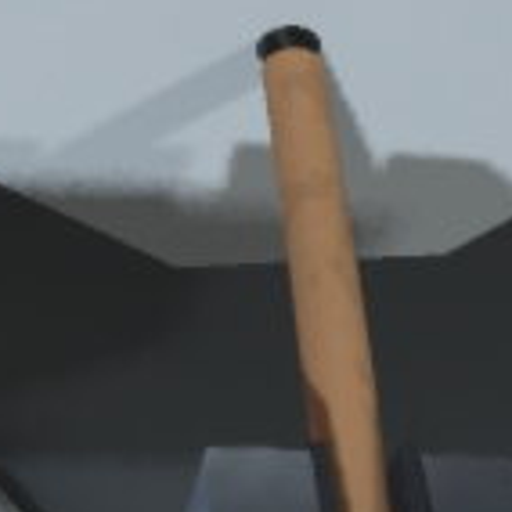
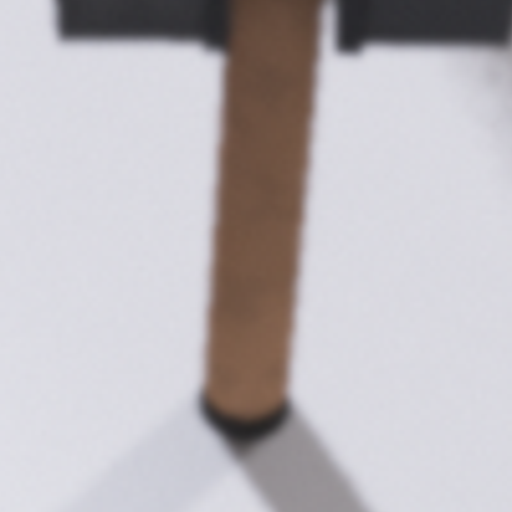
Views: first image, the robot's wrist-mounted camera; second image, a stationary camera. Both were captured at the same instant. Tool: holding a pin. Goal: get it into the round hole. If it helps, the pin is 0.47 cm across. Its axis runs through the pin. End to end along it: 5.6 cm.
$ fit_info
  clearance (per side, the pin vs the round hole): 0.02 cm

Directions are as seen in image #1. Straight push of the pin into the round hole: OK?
Yes. It's lined up and straight, so guide it straight in.
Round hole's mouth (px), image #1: (288, 47)
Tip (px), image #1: (292, 69)
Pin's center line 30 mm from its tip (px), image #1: (343, 415)
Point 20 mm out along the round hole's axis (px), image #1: (321, 261)
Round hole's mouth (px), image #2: (244, 402)
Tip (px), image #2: (246, 379)
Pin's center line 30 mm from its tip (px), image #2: (274, 27)
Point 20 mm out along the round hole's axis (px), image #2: (261, 180)
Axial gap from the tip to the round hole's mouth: 2.2 mm
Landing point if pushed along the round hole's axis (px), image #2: (244, 402)
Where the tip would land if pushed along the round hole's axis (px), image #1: (288, 47)
